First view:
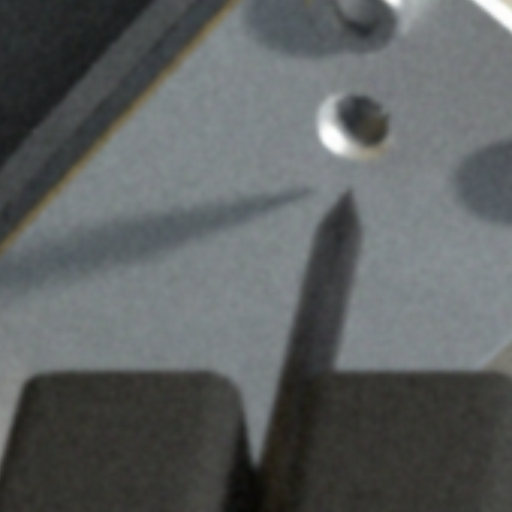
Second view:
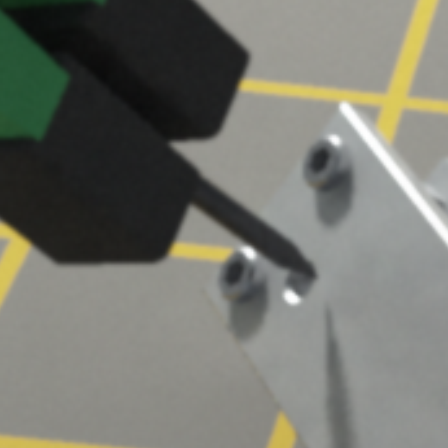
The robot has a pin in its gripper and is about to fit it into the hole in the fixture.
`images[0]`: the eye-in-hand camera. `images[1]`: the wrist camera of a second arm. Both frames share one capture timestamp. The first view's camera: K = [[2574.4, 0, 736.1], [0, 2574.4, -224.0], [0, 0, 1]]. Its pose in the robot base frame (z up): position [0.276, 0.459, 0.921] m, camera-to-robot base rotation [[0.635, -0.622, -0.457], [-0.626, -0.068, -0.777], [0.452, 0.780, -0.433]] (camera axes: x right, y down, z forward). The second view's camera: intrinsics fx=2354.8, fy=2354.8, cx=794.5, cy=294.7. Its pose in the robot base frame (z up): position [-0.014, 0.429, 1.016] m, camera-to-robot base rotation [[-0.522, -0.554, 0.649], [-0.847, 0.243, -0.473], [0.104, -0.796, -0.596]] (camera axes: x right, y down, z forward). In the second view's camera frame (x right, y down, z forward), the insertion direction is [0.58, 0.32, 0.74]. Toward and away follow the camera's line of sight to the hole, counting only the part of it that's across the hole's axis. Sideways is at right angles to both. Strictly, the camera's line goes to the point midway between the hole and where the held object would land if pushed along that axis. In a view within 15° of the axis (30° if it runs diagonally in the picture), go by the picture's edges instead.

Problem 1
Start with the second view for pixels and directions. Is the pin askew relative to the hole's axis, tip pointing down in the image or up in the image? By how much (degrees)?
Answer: down, 10 degrees

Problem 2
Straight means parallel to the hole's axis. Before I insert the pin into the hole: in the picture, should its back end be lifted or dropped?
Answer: Dropped

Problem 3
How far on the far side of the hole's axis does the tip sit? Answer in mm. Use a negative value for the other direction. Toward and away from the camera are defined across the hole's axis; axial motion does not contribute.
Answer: -3.8

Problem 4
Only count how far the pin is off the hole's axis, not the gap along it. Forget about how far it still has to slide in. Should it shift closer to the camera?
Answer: No

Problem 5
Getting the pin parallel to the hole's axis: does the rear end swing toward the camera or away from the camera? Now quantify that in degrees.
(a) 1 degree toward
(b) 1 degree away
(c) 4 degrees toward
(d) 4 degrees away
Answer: c

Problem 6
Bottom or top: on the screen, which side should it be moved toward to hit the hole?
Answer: bottom

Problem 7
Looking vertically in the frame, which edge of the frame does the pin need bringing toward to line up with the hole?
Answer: The bottom edge

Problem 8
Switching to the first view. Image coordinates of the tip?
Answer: [349, 191]

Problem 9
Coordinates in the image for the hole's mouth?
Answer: [356, 126]

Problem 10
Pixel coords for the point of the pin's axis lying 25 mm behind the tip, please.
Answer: [282, 483]

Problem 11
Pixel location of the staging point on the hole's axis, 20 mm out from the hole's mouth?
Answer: [233, 342]

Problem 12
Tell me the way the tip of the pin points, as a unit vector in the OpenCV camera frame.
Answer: [0.00, -0.45, 0.89]

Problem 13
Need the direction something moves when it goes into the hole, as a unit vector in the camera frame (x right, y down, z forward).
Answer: [0.19, -0.45, 0.87]

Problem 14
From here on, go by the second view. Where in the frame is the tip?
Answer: [316, 277]

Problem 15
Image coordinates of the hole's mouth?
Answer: [299, 280]

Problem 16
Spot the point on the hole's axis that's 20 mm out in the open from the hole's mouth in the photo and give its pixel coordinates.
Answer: [153, 216]

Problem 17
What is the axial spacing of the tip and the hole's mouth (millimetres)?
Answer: 1.1 mm

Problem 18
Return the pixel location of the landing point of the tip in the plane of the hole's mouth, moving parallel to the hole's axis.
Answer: [324, 280]

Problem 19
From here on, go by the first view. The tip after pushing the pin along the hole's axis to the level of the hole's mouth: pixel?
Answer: [355, 180]

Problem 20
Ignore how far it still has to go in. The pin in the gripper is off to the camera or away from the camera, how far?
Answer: Away from the camera, 3.6 mm.
